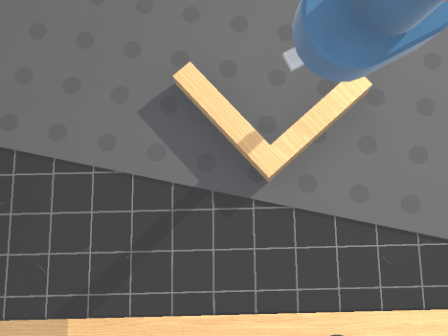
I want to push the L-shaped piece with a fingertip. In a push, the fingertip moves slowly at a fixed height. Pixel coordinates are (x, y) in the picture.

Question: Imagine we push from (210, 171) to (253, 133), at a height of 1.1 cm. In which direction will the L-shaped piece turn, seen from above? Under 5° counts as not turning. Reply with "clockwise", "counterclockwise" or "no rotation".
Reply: no rotation
